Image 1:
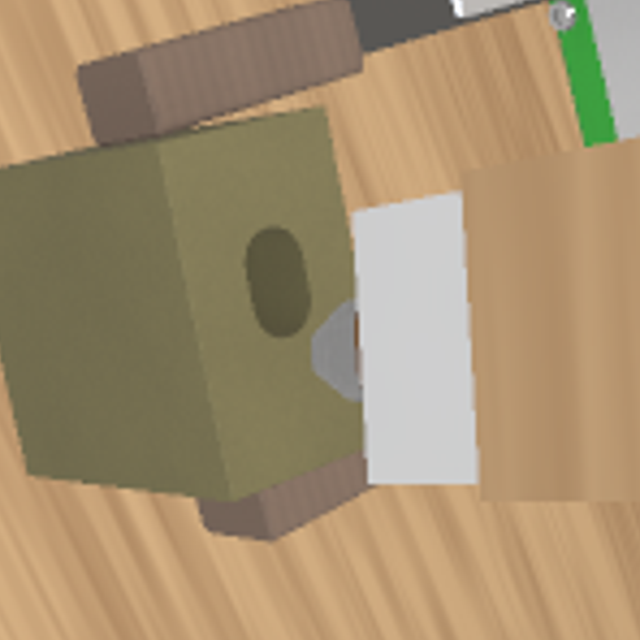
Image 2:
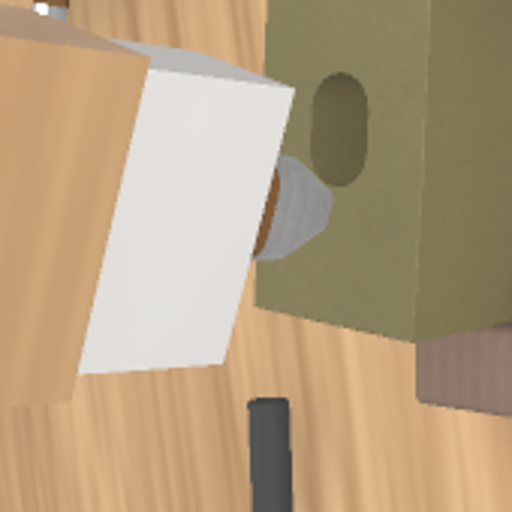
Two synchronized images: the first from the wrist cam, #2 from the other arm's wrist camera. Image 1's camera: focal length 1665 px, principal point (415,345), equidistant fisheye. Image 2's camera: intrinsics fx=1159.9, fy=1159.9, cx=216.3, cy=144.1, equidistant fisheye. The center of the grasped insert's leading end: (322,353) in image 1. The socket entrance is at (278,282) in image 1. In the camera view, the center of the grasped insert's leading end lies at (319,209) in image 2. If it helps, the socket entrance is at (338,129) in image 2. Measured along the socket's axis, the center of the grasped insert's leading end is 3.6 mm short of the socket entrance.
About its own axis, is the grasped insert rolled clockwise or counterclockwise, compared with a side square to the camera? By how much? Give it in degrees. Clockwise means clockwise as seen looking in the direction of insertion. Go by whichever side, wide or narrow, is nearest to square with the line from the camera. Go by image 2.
clockwise, 18 degrees
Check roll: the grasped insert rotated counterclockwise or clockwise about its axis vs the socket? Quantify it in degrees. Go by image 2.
clockwise, 13 degrees
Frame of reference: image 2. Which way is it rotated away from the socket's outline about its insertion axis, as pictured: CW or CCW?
CW
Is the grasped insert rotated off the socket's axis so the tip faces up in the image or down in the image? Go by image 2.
down
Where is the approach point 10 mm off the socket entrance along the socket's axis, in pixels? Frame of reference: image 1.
(339,280)
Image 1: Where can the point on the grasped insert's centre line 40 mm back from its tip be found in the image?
(601,328)
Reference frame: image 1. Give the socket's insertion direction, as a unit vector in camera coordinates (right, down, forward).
[-0.68, 0.00, 0.73]
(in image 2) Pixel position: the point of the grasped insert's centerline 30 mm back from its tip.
(76,199)
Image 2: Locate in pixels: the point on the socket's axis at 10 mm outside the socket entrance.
(271,129)
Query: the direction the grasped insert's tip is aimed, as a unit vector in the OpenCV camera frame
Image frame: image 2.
[0.75, 0.06, 0.66]
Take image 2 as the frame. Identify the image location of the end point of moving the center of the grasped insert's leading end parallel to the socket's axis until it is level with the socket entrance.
(342,207)
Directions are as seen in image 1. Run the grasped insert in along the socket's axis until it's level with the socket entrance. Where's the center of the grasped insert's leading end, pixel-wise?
(301,353)
